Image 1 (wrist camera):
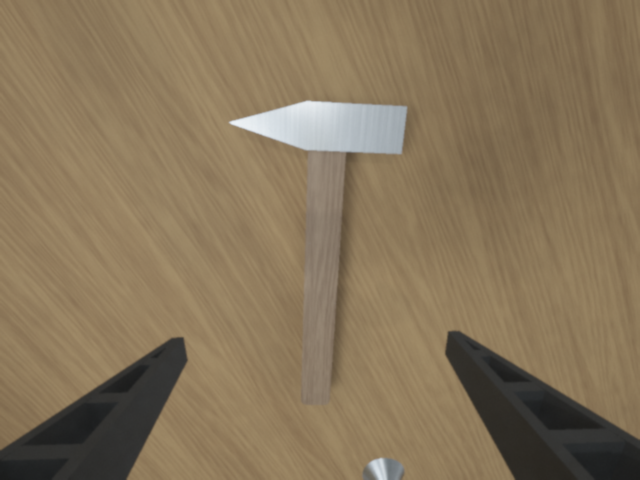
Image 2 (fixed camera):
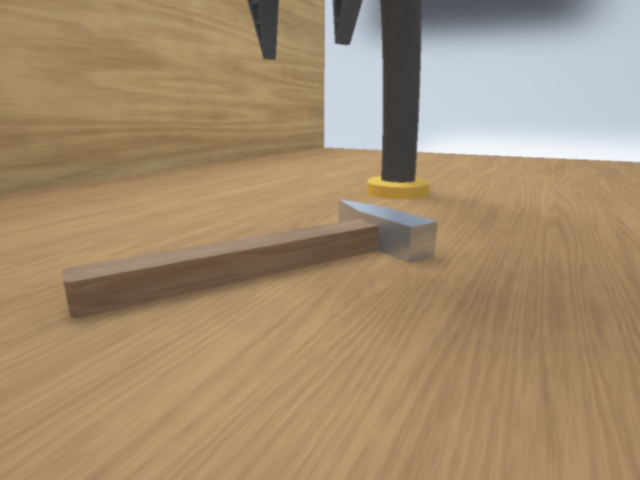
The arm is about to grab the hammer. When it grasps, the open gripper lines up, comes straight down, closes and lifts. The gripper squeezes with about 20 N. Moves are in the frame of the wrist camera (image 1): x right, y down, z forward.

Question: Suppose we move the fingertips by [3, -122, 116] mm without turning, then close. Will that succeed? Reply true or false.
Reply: false
